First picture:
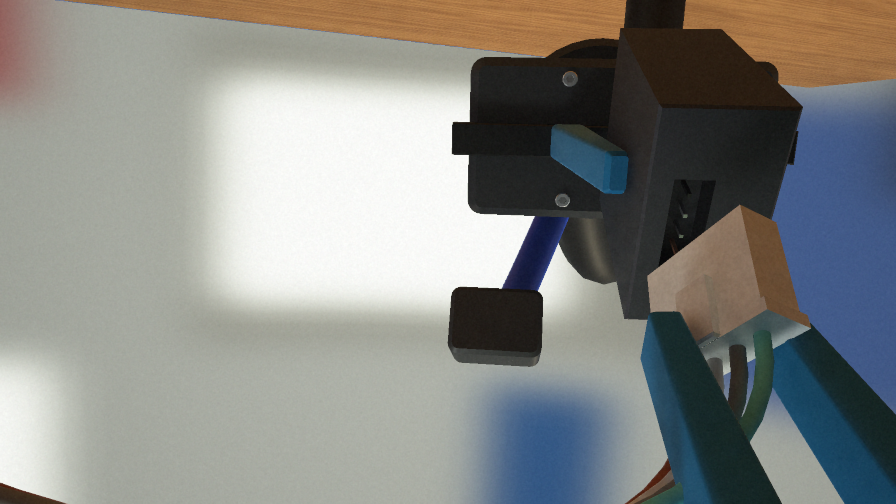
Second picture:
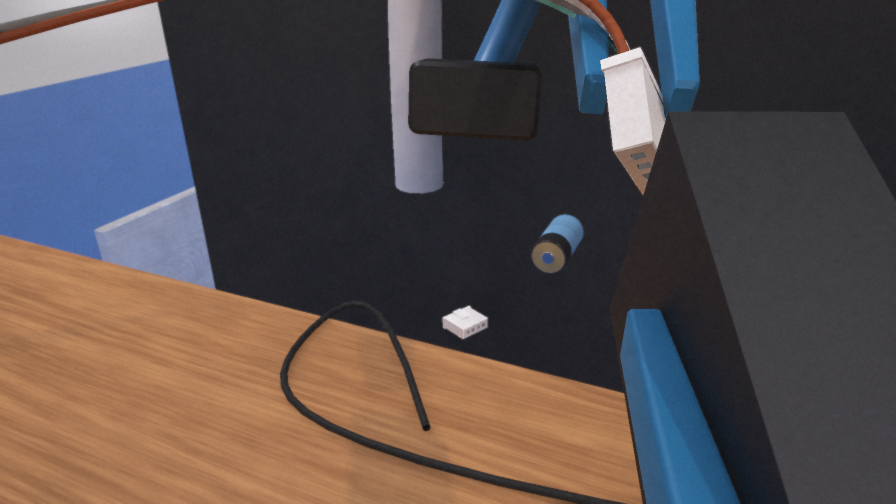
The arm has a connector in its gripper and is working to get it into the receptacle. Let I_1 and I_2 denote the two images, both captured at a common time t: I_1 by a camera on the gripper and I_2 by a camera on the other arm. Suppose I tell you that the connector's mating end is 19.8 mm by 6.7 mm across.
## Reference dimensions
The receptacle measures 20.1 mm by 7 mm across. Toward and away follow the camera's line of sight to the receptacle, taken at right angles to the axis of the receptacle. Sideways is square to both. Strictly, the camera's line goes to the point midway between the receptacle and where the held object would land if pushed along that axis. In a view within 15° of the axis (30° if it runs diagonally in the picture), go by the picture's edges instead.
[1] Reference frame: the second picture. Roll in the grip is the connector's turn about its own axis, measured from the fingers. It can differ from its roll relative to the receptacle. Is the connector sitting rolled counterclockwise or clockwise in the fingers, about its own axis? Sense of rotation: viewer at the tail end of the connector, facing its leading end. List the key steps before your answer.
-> Across its leading end, its midline runs from (628,175) to (666,166)
Square in the fingers, that would run from (628,171) to (666,170)
So it's rolled about 26° clockwise
Final answer: clockwise

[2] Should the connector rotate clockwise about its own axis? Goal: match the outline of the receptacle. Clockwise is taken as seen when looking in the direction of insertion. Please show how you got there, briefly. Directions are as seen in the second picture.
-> Across its leading end, its midline runs from (628,175) to (666,166)
Matched to the receptacle, that would run from (628,171) to (665,170)
So it's rolled about 29° clockwise
Final answer: no

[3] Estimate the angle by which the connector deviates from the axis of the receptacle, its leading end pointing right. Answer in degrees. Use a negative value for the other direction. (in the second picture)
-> -6

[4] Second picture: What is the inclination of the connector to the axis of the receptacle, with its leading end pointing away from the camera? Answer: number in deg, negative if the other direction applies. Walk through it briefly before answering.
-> Leading end at (647,170)
10 mm back along its center line: (640,123)
If it were straight, that would be at (638,134)
The difference has a component of 12.4 px toward the camera
At about 3.99 px/mm, that's 12.4 / 3.99 = 3.1 mm
Its tail end leans asin(3.1 / 10) = 18° that way, so its leading end points away from the camera
Final answer: 18

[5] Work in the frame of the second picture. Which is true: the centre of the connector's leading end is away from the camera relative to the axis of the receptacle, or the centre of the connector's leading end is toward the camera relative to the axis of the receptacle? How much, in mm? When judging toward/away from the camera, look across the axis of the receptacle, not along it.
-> away, 5.9 mm

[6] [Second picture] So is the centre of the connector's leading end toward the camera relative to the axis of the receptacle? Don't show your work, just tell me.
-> no
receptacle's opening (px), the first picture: (684,230)
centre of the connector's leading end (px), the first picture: (707,249)
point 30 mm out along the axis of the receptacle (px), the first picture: (727,334)
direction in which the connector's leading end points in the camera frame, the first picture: [0.11, -0.77, 0.63]
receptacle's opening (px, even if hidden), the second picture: (687,218)
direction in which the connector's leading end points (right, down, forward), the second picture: [0.01, 0.93, -0.36]
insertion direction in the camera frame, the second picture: [-0.02, 0.77, -0.64]
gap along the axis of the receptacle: 18.2 mm
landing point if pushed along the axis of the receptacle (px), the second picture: (666,247)
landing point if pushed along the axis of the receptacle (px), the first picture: (683,195)

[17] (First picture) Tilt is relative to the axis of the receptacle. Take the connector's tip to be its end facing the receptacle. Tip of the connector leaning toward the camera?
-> Yes

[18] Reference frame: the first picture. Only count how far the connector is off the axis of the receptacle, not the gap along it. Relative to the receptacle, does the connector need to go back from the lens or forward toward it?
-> Back from the lens, 6.9 mm.

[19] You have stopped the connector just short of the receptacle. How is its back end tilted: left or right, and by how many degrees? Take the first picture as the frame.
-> Left, 10°

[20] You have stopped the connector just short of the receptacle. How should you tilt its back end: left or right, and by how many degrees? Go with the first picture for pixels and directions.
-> Right, 10°
